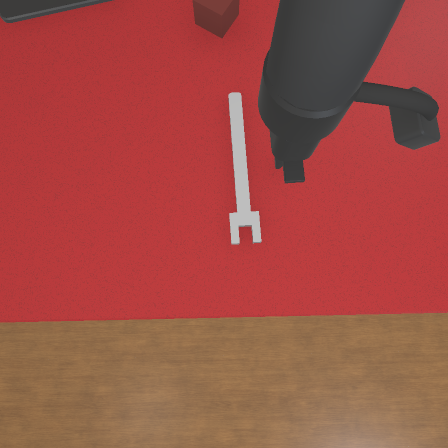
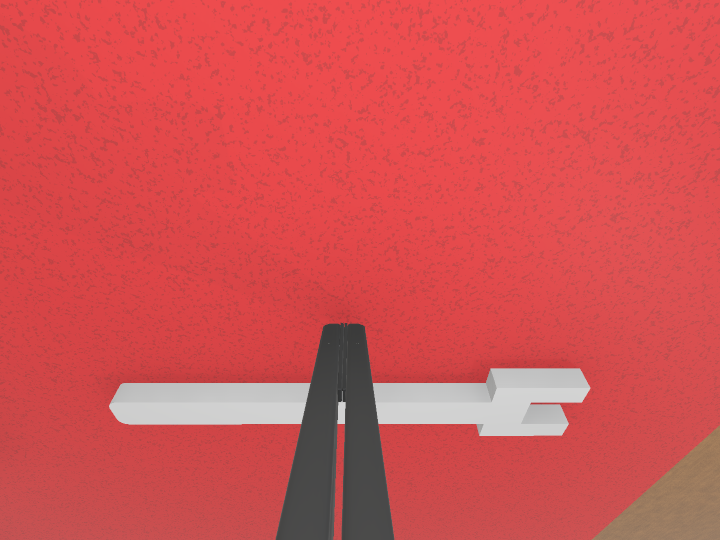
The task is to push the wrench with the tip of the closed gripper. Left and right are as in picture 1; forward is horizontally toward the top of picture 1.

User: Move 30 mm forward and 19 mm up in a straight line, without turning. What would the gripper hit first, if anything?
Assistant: Nothing
